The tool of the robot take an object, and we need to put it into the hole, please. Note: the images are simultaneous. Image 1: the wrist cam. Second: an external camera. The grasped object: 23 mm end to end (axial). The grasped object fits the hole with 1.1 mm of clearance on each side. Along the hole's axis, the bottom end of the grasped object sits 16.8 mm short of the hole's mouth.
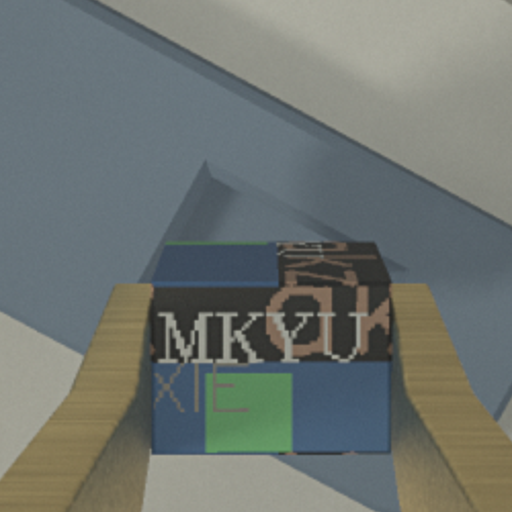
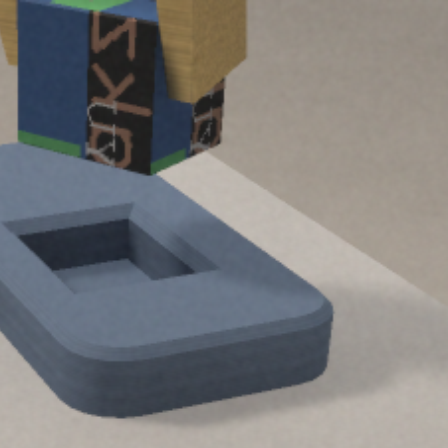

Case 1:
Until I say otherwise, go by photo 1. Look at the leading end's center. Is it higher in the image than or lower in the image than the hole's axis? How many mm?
higher, 1.3 mm
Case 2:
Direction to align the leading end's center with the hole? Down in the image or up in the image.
down
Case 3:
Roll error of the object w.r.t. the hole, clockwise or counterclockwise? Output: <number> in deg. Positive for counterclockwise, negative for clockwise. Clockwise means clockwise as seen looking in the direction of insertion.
29
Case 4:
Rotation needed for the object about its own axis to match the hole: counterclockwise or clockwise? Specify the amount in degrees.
clockwise, 29°
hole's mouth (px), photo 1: [264, 293]
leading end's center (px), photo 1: [270, 315]
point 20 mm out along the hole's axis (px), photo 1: [264, 332]
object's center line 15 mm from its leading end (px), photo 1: [271, 349]
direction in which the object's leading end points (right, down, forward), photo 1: [0.00, -0.05, 1.00]
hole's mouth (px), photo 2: [106, 244]
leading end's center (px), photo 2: [118, 144]
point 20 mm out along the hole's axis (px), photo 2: [110, 125]
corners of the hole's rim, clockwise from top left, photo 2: [16, 224], [129, 207], [203, 266], [81, 286]
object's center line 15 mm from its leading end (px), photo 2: [121, 48]
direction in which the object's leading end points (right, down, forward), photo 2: [0.02, 0.85, 0.52]
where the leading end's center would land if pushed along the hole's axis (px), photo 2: [115, 243]
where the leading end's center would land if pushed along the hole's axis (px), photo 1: [269, 284]
